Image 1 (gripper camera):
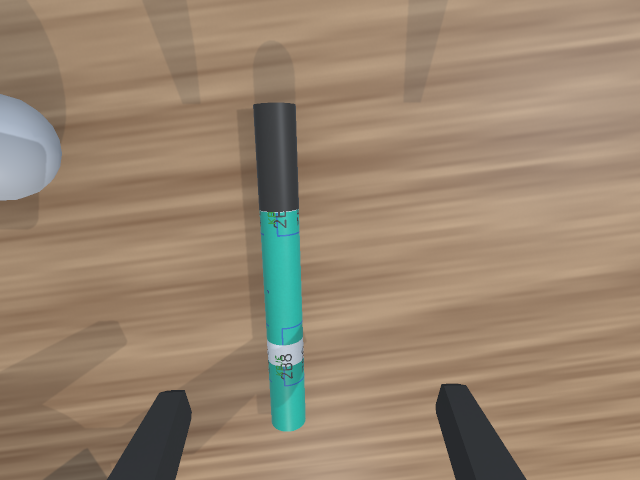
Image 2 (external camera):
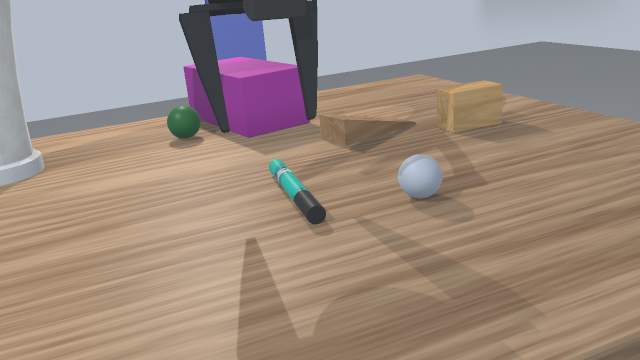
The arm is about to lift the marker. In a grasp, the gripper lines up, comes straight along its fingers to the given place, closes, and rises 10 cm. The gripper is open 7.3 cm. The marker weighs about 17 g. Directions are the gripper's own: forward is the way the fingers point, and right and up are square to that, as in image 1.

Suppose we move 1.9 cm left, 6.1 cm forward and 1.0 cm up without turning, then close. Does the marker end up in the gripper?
Yes.

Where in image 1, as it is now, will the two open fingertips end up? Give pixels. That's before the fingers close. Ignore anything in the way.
(175, 250) and (354, 248)
